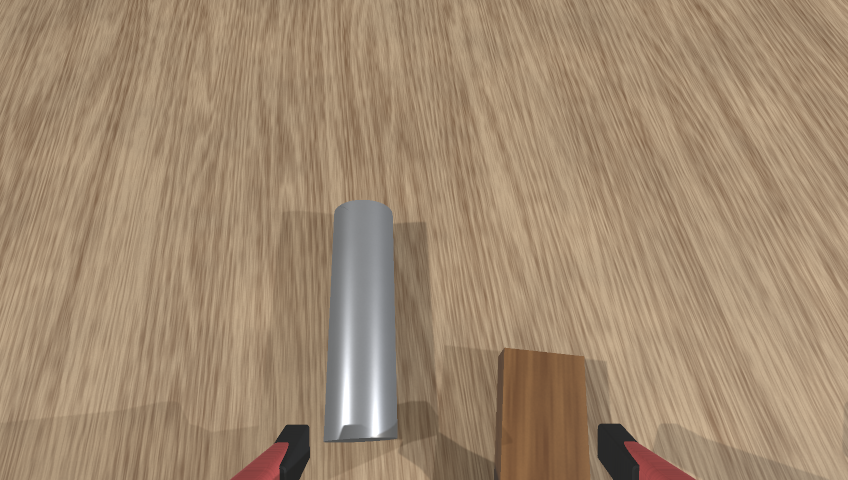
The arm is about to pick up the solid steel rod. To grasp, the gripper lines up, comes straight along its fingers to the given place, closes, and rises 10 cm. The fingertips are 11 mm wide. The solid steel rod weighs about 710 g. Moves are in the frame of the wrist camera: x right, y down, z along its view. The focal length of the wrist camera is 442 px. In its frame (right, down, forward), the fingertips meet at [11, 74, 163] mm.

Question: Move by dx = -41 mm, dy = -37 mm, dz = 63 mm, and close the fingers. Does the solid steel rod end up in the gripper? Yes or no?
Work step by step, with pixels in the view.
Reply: Open fingertips: [260, 313] and [467, 312]
Their height above the table: 9 mm
Way in: clear.
The fingers overlap it by 29 mm from their tips.
Width at the pads: 32 mm
Once gripped, the pads press on it head-on.
Weight: about 710 g
Center of mass: [362, 314]
The pads can hold that.
Answer: Yes

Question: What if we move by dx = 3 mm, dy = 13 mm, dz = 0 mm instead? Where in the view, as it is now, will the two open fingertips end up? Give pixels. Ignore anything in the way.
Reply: [317, 475] and [604, 475]

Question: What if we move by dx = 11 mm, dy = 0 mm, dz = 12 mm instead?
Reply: [344, 427] and [611, 427]
